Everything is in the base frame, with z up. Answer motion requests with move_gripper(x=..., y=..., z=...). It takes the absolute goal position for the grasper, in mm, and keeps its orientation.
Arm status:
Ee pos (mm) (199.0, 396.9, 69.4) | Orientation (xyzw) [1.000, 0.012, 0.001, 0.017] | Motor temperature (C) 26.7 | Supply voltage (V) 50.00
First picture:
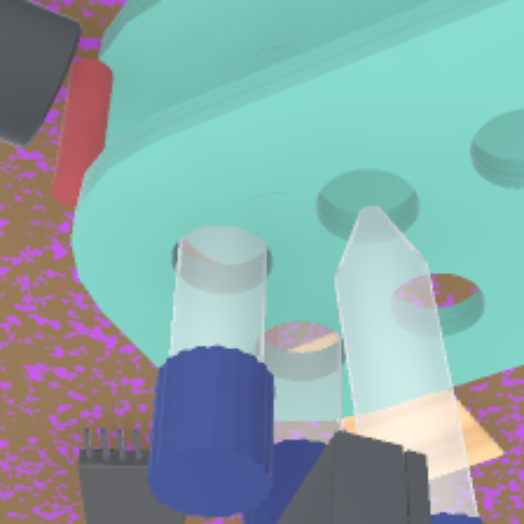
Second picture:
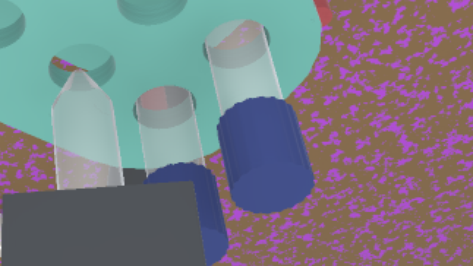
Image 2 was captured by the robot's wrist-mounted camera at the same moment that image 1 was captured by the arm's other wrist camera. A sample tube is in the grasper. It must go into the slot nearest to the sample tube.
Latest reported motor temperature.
26.7 C
